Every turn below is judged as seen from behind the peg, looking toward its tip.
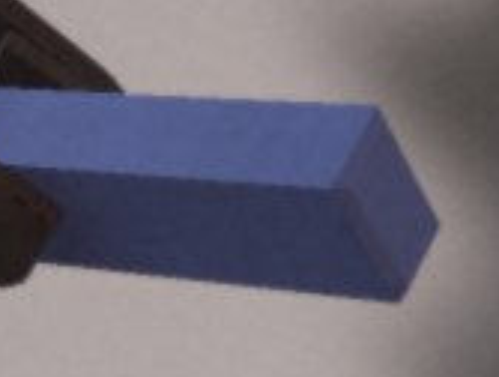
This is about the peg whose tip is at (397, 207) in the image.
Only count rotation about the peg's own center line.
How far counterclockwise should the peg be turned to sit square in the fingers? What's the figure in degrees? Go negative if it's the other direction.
7
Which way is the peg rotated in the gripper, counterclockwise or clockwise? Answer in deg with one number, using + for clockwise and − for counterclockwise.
7
